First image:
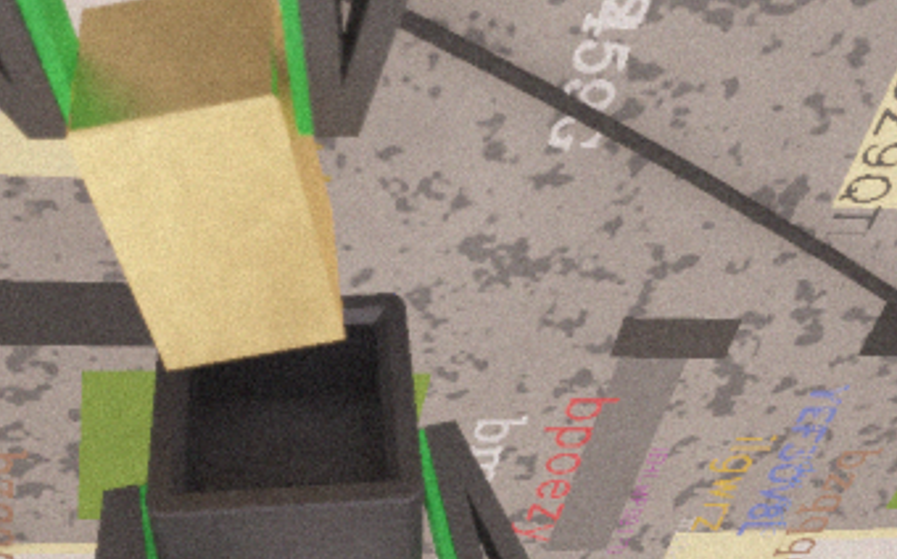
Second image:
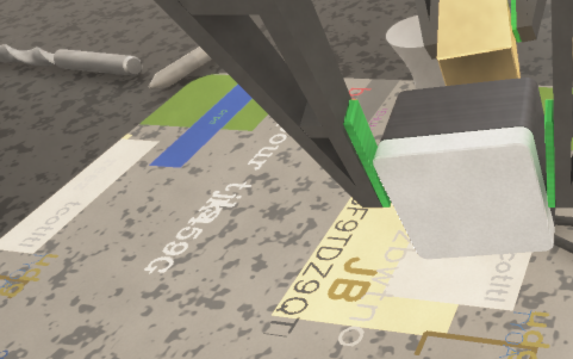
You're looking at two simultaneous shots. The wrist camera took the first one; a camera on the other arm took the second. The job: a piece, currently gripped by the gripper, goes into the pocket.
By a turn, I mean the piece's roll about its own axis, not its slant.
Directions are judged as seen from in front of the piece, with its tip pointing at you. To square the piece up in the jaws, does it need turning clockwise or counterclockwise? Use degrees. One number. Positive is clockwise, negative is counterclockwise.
-6
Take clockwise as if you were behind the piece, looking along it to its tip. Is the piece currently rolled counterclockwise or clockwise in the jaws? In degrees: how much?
counterclockwise, 6°
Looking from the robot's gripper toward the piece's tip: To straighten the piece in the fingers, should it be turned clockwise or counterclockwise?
clockwise
